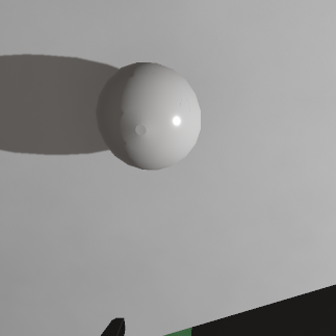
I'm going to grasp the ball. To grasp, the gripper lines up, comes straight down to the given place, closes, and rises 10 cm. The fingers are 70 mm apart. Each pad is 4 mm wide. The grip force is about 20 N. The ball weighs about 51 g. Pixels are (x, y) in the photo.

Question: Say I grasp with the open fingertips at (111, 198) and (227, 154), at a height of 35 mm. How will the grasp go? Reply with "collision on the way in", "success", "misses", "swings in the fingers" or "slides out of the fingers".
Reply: misses
